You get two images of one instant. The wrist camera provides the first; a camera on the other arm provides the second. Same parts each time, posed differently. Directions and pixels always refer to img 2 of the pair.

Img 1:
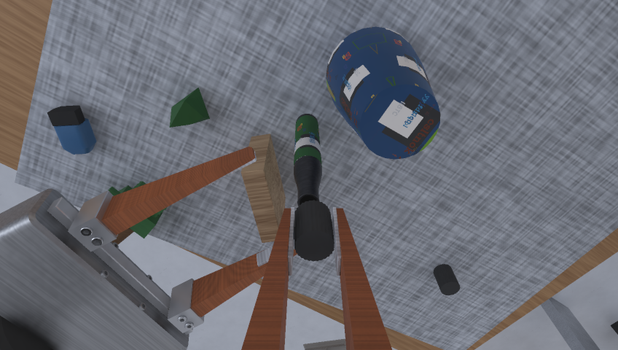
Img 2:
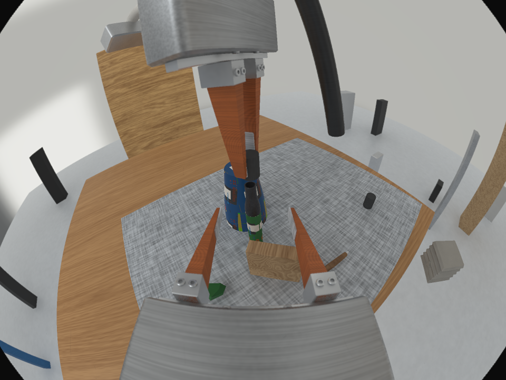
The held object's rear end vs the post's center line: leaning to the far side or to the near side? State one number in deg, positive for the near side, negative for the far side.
-1

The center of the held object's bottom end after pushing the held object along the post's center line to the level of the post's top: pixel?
(251, 183)

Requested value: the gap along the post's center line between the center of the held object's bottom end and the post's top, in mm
10

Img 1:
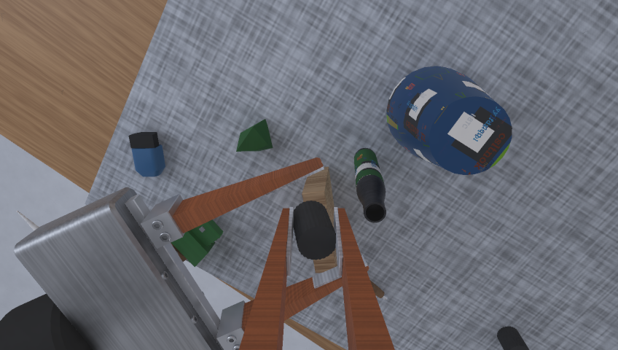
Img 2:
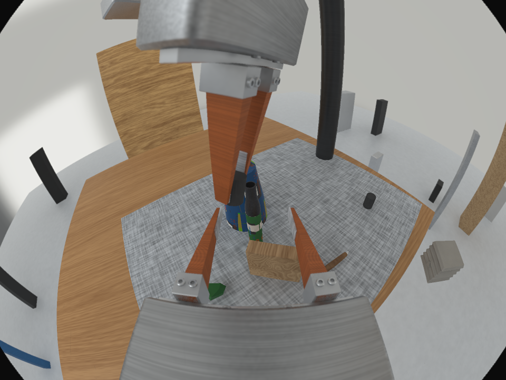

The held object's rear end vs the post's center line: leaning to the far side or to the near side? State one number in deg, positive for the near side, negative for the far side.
-9

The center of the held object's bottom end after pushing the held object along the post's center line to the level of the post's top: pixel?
(234, 207)

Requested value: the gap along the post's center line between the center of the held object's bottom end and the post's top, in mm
9

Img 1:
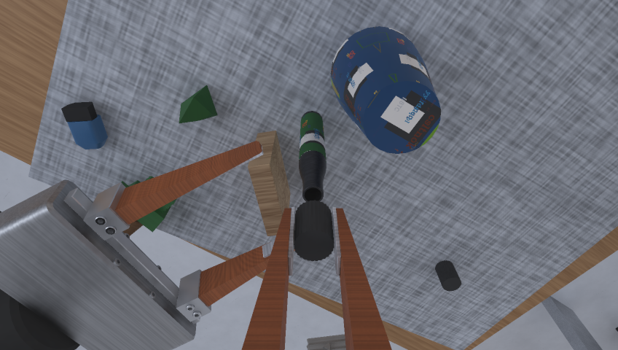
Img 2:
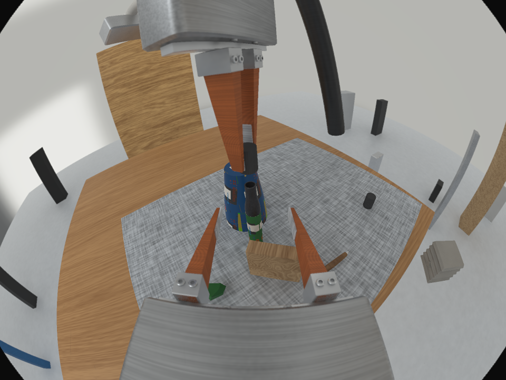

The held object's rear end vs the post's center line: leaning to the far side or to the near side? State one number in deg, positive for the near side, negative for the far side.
0

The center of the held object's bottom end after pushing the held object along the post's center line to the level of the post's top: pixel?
(250, 184)

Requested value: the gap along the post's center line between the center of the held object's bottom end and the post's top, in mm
19

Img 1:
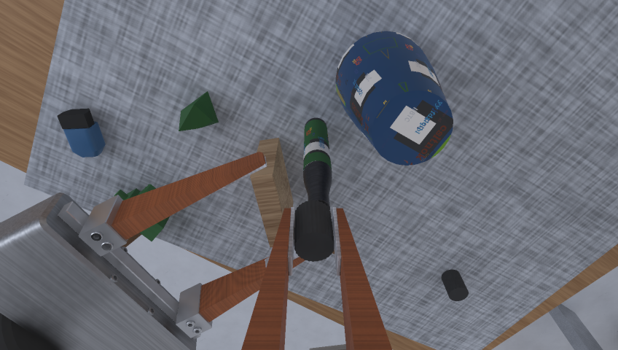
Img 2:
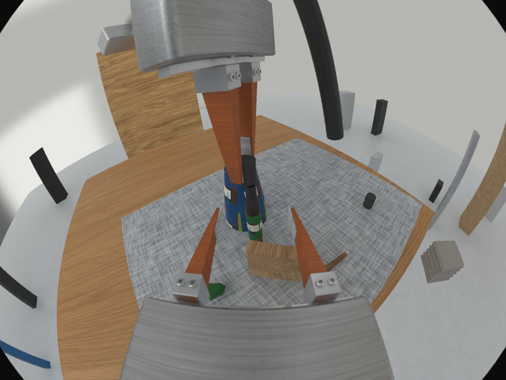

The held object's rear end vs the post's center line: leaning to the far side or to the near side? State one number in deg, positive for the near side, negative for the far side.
0

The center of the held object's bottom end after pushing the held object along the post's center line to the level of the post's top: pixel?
(247, 186)

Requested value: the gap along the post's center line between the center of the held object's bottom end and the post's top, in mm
7

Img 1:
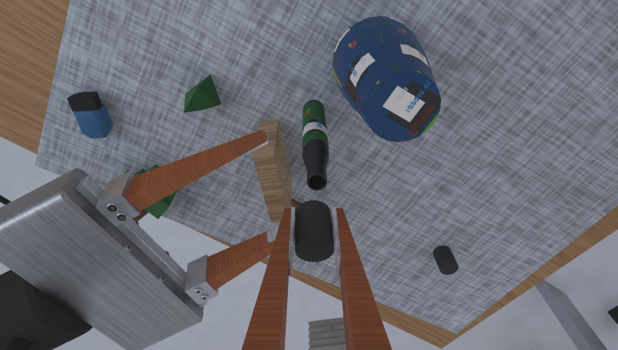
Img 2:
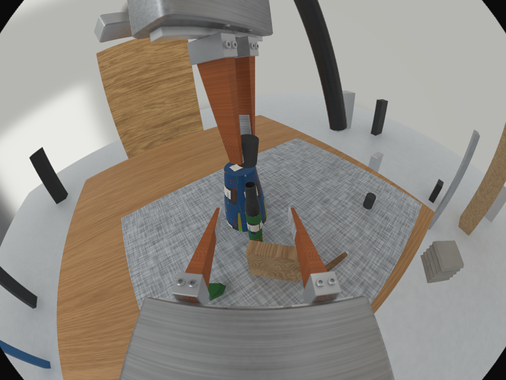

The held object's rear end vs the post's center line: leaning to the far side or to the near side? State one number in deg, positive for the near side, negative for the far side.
+2

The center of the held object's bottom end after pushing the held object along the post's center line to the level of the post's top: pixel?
(249, 186)

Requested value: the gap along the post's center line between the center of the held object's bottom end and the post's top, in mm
29

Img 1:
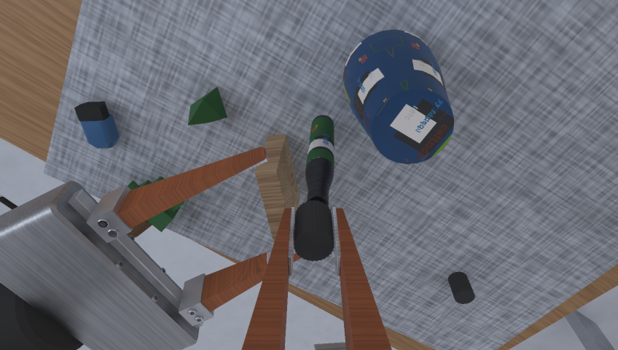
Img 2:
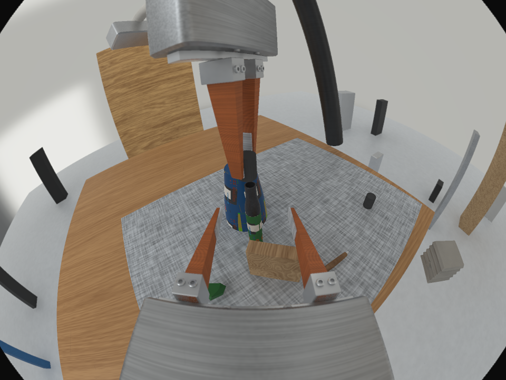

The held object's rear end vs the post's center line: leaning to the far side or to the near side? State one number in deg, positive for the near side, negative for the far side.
-3

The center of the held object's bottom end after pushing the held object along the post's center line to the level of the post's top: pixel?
(248, 185)

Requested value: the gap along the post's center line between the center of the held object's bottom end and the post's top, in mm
11
